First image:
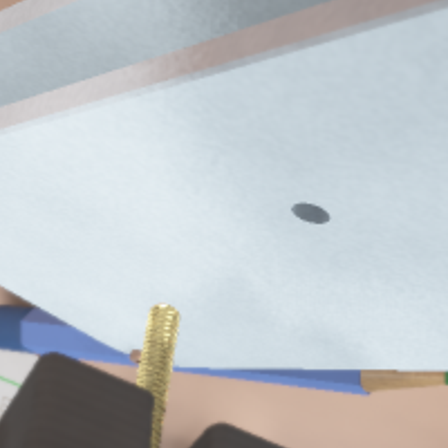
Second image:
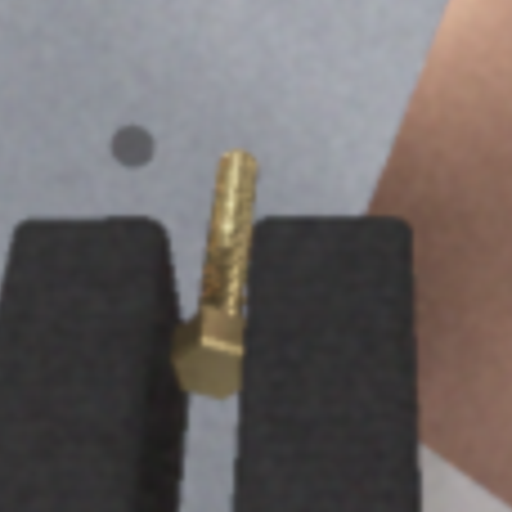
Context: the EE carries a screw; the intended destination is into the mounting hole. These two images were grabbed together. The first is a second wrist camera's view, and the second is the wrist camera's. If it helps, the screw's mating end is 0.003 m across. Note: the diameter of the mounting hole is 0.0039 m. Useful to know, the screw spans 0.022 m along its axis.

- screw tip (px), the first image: (164, 313)
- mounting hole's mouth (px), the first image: (310, 213)
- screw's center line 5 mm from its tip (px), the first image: (157, 357)
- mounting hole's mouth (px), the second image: (132, 146)
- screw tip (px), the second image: (238, 164)
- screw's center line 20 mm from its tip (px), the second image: (214, 351)
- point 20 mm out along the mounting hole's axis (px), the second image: (81, 202)
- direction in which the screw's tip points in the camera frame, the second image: [0.00, -0.68, 0.73]
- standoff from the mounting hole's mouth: 14.8 mm
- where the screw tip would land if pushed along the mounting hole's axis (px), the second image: (256, 128)
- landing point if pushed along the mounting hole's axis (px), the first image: (210, 167)

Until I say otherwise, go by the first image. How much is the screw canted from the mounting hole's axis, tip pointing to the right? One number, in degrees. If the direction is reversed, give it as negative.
-7

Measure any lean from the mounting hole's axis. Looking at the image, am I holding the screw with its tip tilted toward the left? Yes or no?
Yes

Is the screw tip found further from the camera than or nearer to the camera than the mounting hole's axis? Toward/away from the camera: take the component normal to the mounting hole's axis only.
nearer

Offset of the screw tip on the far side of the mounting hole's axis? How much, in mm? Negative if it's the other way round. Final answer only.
-2.5

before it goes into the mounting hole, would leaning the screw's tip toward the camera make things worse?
no
